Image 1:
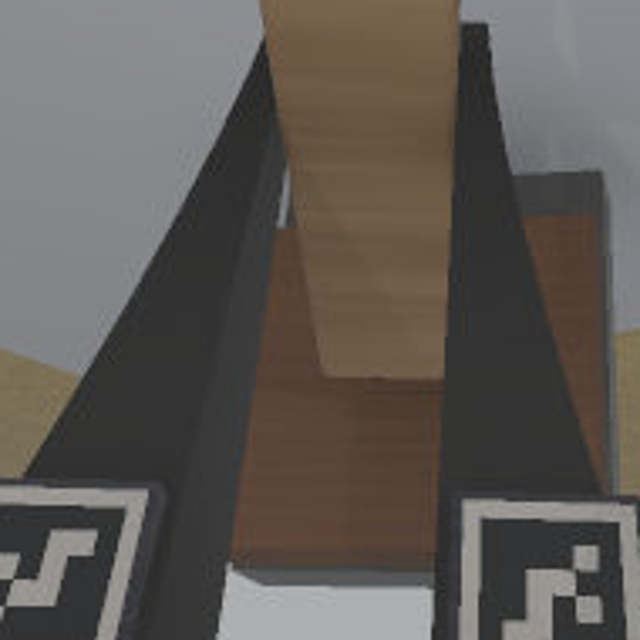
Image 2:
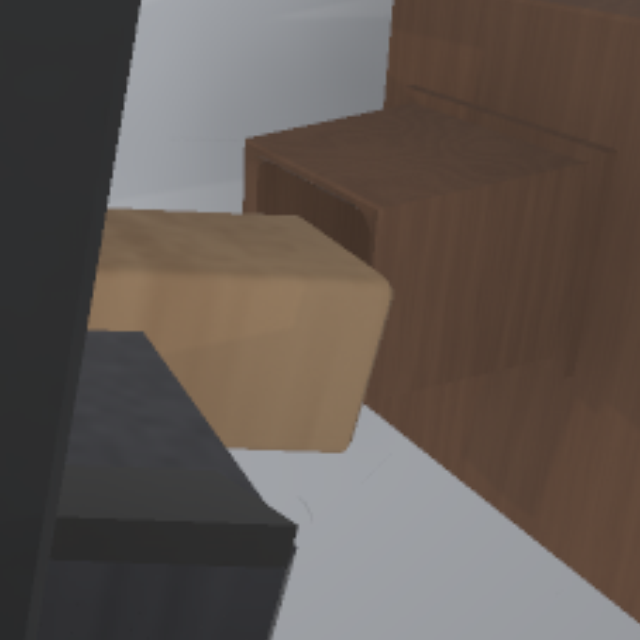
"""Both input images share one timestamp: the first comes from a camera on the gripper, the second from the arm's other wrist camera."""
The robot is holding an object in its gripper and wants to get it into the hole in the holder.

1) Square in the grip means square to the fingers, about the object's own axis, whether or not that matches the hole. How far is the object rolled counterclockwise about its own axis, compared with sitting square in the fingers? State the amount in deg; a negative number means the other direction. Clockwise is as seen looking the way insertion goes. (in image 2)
0.0
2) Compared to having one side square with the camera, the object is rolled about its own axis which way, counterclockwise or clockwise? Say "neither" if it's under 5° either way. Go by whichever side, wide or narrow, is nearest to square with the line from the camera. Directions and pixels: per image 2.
clockwise
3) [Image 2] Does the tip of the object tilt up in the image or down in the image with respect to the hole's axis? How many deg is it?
down, 14.7°
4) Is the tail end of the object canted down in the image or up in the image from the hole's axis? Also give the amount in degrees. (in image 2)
up, 14.7°
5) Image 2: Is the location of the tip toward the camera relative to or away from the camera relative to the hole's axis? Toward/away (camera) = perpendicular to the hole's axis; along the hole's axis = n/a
toward
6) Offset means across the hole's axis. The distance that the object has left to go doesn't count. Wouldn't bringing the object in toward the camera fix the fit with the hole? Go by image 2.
No
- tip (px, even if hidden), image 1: (392, 320)
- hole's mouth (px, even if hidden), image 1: (412, 260)
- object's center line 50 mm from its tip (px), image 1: (379, 147)
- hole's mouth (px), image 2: (299, 263)
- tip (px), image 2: (324, 328)
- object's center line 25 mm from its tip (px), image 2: (128, 320)
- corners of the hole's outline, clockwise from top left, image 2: (251, 157), (366, 218), (352, 380), (247, 298)
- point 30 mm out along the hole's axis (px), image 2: (96, 309)
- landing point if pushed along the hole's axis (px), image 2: (369, 318)
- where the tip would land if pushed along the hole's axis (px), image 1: (400, 332)
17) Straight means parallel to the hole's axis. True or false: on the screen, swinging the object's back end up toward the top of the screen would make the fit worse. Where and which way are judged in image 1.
True
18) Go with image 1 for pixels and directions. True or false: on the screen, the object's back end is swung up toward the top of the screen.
True
